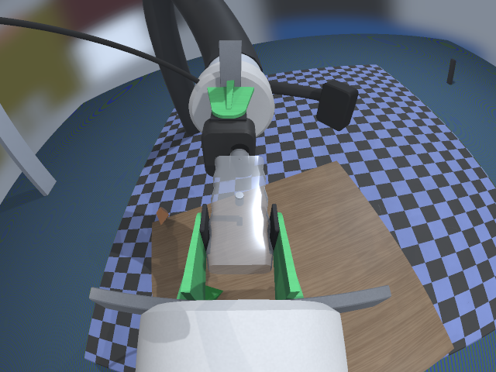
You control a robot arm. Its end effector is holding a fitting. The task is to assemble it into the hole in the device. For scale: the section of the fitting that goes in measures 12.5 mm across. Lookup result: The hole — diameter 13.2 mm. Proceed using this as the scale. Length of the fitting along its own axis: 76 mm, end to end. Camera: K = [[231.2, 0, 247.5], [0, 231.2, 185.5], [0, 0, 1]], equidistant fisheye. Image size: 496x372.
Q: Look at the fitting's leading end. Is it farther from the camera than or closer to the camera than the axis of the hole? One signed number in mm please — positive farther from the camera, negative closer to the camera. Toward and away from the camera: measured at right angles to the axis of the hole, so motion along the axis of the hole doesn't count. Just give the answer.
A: 0.0
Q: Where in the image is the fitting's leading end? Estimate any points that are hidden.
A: [239, 155]
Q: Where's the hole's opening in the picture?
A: [239, 151]
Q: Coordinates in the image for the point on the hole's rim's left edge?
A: [229, 151]
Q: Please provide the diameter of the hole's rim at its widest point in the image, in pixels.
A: 20 px
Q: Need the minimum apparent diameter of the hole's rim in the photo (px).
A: 15 px
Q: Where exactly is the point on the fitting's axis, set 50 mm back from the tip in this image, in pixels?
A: [239, 221]
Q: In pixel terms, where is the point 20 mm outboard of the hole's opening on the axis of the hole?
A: [239, 173]
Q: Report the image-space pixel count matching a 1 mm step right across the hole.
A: 1.5
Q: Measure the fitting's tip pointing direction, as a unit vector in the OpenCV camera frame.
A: [-0.03, -0.74, 0.67]
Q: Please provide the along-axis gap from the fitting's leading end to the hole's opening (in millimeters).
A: 4.3 mm
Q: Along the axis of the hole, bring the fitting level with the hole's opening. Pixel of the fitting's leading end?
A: [239, 151]
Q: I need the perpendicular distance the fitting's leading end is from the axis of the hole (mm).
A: 0.3 mm
